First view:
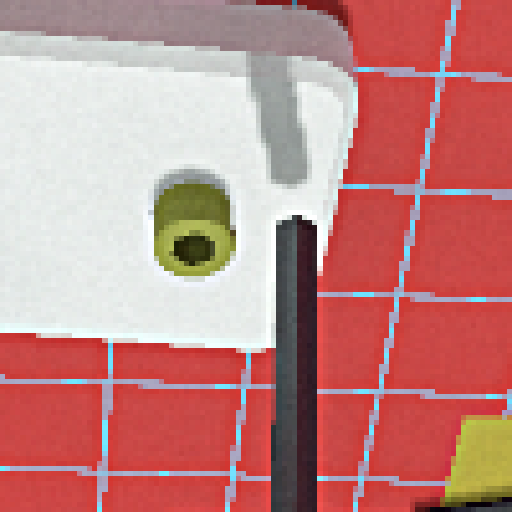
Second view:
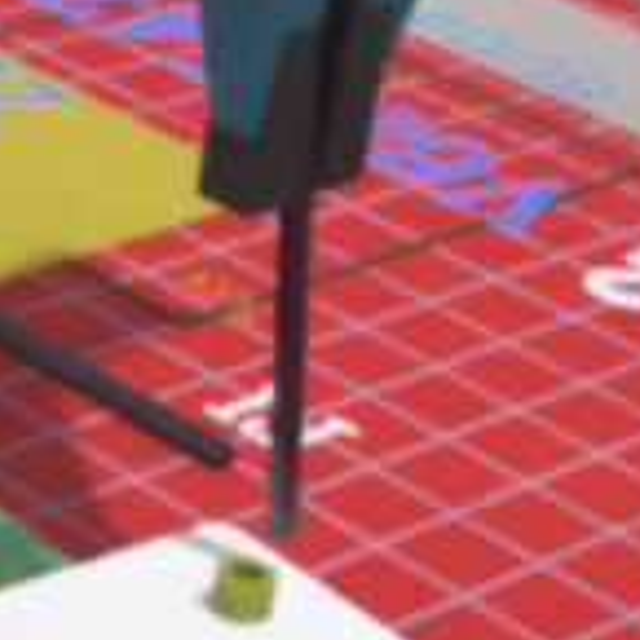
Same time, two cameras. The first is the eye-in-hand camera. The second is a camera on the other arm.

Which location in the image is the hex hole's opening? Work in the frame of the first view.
[194, 249]
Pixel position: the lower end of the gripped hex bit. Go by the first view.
[296, 230]
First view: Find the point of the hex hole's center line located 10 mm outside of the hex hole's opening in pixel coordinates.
[197, 338]
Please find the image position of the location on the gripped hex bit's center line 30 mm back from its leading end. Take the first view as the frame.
[294, 491]
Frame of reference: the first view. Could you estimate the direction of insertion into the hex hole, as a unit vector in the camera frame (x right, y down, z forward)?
[0.00, -0.77, 0.64]
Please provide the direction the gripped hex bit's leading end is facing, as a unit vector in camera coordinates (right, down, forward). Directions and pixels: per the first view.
[0.07, -0.70, 0.71]
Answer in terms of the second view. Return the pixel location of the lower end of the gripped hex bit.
[282, 535]
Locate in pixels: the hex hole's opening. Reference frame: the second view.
[247, 572]
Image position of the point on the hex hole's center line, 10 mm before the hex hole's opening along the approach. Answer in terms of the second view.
[262, 485]
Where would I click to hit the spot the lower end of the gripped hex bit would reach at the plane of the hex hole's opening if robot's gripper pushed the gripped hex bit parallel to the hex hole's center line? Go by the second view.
[281, 538]
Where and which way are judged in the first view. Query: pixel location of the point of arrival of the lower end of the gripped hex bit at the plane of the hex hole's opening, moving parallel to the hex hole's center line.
[295, 227]
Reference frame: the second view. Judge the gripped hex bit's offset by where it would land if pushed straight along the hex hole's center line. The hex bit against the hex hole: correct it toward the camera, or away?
toward the camera
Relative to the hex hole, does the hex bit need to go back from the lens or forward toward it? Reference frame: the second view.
Forward toward the lens, 8 mm.
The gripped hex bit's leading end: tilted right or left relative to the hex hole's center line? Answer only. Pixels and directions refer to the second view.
right
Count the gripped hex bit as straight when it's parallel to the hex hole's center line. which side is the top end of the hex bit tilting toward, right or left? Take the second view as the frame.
left
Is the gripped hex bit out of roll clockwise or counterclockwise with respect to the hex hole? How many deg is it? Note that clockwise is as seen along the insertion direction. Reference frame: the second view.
Unclear from this view: somewhere between 5 degrees clockwise and 24 degrees counterclockwise. I'd look again from closer, or from another side.
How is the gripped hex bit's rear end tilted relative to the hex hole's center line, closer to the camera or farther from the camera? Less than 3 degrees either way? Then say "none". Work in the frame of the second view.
none
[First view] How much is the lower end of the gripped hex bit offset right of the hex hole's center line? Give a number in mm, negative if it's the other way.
8
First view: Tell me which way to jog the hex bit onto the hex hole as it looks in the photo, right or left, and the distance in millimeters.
Left, 8 millimeters
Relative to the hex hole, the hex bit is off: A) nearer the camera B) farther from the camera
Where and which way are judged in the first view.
A
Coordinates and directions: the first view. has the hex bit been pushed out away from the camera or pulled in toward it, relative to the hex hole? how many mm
pulled in toward the camera, 2 mm
